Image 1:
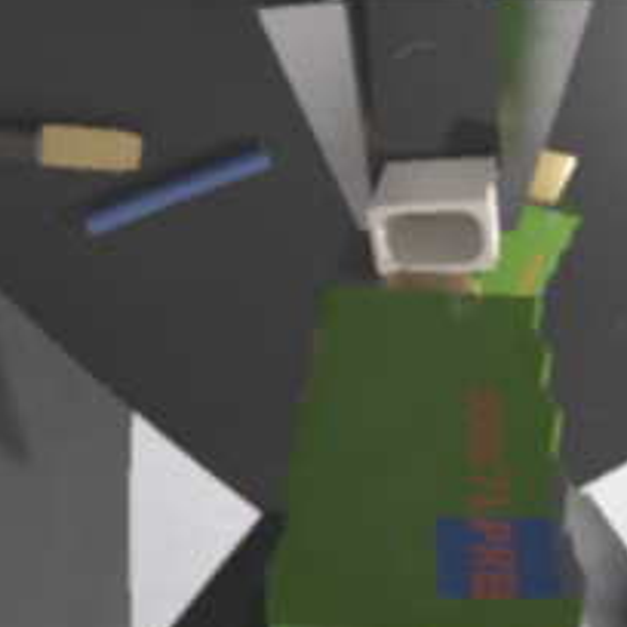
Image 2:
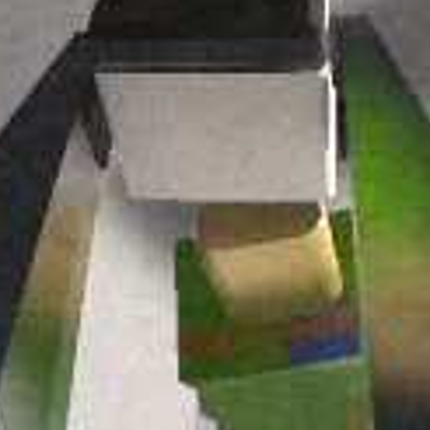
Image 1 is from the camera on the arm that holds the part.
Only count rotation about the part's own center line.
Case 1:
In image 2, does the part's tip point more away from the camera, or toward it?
Toward

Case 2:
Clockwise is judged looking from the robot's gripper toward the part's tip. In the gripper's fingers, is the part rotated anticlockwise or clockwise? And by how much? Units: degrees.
9° clockwise

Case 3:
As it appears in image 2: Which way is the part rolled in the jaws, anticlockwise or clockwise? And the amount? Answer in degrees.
9° anticlockwise
